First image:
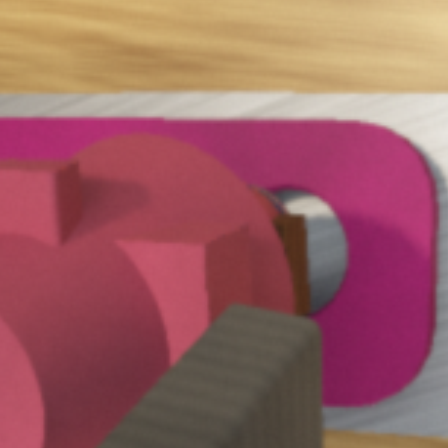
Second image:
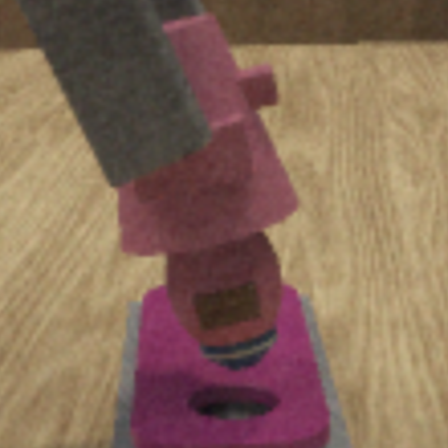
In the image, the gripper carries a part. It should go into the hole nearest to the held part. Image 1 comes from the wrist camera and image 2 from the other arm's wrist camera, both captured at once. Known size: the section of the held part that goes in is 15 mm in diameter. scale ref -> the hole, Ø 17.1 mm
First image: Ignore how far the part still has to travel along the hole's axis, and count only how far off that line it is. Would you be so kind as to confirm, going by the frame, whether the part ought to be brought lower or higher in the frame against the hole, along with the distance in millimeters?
Lower, 2.2 mm
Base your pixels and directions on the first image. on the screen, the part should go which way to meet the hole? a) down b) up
a
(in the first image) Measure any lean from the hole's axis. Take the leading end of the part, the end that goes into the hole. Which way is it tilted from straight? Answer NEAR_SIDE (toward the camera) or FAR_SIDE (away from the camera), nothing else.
NEAR_SIDE
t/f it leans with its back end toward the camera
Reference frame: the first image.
false
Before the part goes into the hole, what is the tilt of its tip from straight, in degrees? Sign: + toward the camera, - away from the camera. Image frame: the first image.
+3°
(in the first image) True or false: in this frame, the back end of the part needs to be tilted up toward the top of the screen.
True
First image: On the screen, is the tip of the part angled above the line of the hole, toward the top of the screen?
Yes
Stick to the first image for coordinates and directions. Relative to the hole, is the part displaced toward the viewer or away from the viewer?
Away from the viewer
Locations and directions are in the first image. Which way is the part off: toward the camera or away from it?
Away from the camera, 0.8 mm.
